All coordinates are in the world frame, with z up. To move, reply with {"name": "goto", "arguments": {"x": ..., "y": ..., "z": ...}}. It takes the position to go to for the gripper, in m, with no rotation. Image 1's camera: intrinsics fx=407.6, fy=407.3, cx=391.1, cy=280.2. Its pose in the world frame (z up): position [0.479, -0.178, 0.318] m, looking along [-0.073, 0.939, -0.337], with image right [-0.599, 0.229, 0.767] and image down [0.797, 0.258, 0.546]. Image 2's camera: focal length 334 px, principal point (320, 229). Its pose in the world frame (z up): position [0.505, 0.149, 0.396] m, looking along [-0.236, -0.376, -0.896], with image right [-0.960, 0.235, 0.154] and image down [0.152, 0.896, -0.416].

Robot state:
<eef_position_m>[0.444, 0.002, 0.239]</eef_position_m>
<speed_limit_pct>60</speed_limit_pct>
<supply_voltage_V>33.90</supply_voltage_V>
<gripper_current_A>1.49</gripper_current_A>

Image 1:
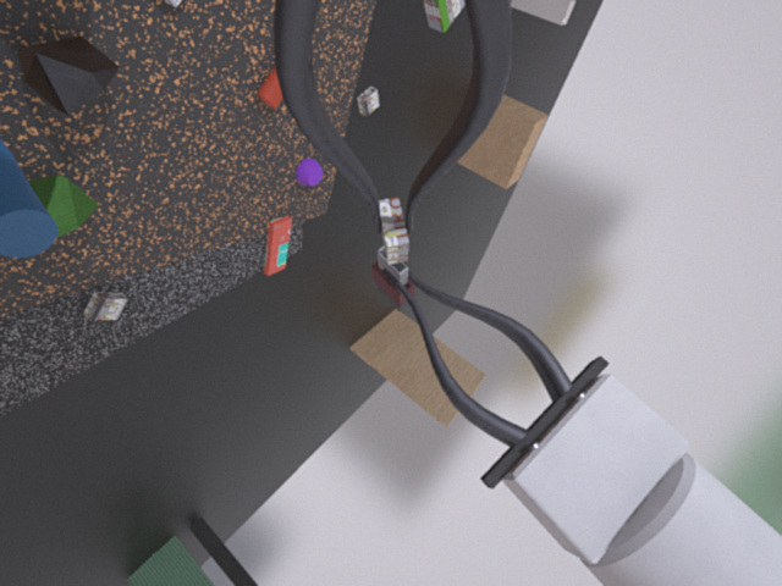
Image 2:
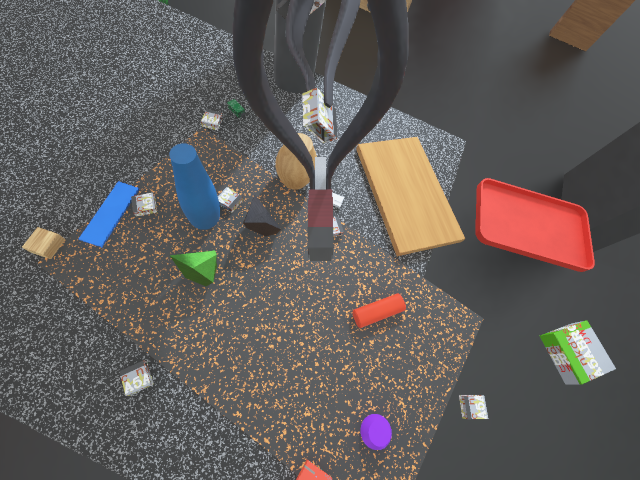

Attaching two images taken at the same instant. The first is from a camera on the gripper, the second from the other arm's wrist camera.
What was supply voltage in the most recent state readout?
33.90 V
